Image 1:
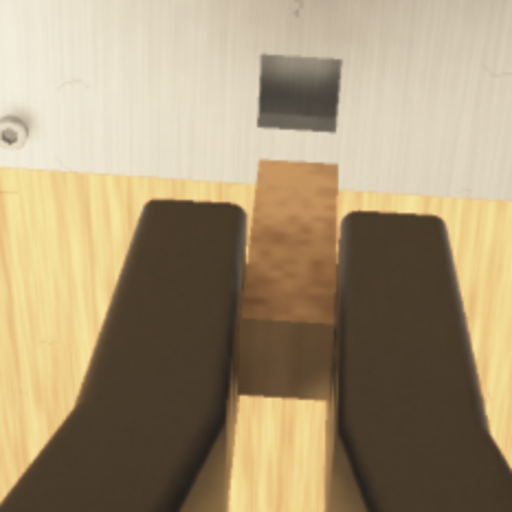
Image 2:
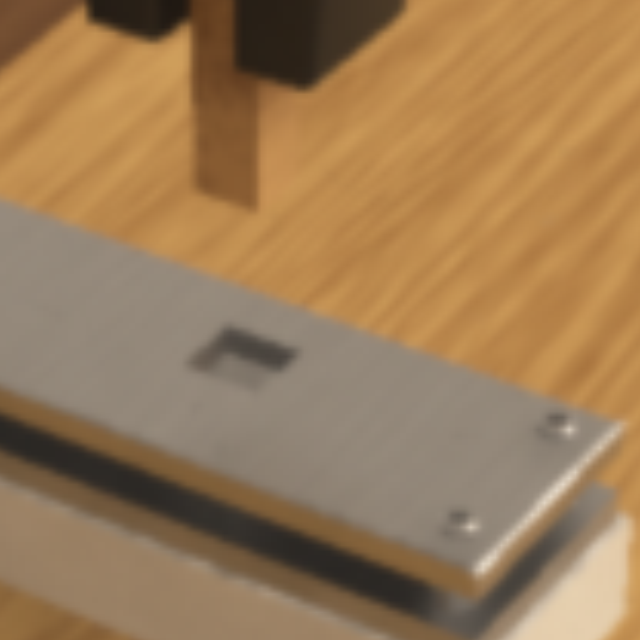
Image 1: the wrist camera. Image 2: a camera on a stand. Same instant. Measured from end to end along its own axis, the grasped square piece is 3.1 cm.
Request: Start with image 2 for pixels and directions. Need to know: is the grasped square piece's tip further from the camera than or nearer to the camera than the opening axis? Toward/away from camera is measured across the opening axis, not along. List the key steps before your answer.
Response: Image 2: tip at (246, 183), opening at (242, 358)
Image 1: tip at (296, 197), opening at (299, 94)
Let g be the gap along the axis, d the offset away from image 2's camera, and s the offset to the right in image 2
s ≈ 0.1 mm
In image 2 it looks 19.2 mm out along the axis: 0.83 g + 0.56 d = 19.2
In image 1 it looks 0.4 mm across the axis (right is positive): 0.51 d - 0.86 s = 0.4
Solving: g = 22.5 mm, d = 1.0 mm
=> Further

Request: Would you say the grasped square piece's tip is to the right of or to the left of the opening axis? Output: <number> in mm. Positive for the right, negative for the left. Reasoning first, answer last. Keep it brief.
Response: Tip at (246, 183), opening at (242, 358)
Gap along the axis ≈ 22.6 mm
Pushed straight in, it lands at (243, 353)
Its miss has a component of 0.5 px to the right
Scale that way ≈ 8.98 px/mm
Offset = 0.5 / 8.98 = 0.1 mm
=> 0.1

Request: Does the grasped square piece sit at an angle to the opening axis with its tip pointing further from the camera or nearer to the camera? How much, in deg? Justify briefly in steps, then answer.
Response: Tip at (246, 183)
10 mm back along its center line: (246, 107)
If it were straight, that would be at (248, 106)
The difference has a component of 2.0 px nearer to the camera
At about 4.68 px/mm, that's 2.0 / 4.68 = 0.4 mm
Its tail end leans asin(0.4 / 10) = 2° that way, so its tip points further from the camera
=> 2 deg further
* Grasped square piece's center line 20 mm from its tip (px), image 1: (289, 294)
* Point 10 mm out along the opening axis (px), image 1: (296, 134)
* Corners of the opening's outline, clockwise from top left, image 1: (260, 53), (342, 59), (336, 132), (257, 127)
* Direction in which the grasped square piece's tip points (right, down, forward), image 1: [0.06, -0.58, 0.81]
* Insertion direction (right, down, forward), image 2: [0.03, 0.90, 0.44]
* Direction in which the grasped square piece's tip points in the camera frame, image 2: [0.06, 0.88, 0.48]
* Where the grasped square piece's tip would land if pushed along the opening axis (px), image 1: (302, 100)
